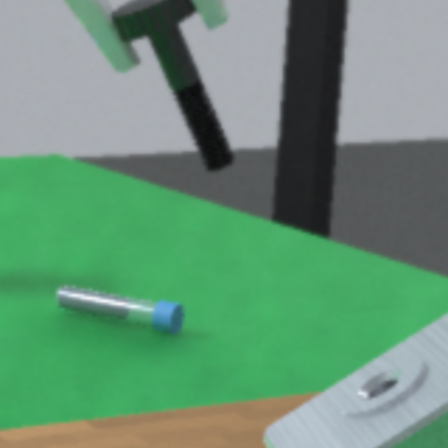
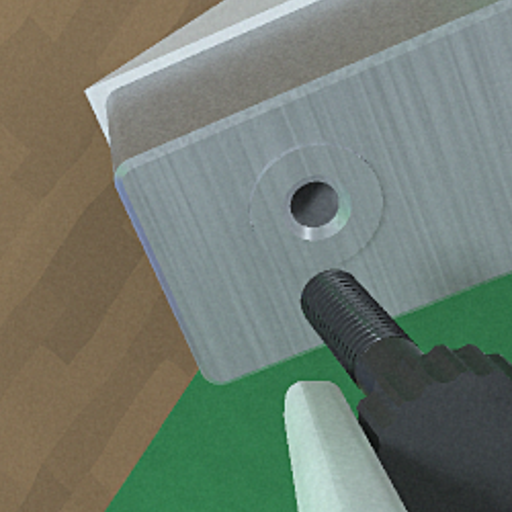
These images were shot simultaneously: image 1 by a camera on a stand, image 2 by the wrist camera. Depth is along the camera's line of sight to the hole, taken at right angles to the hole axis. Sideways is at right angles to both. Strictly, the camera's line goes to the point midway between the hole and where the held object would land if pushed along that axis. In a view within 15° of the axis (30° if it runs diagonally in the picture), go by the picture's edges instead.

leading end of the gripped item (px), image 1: (221, 165)
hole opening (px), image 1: (379, 384)
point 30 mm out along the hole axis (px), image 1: (319, 281)
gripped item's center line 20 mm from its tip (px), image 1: (187, 88)
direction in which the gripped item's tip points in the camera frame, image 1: [0.36, 0.87, 0.34]
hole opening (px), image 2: (316, 208)
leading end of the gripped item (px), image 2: (329, 297)
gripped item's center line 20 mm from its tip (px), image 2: (385, 364)
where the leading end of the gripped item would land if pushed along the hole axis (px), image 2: (259, 145)
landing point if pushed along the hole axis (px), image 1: (346, 377)

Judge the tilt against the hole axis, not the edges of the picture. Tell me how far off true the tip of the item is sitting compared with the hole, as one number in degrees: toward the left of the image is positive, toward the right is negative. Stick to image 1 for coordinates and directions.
7°

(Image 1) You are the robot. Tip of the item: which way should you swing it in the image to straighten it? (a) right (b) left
a

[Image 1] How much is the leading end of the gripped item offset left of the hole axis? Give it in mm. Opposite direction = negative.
6.0

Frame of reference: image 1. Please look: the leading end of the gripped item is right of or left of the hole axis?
left

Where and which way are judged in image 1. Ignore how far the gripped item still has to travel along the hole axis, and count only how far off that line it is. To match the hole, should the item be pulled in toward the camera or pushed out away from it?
Pulled in

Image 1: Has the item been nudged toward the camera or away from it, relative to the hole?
Away from it
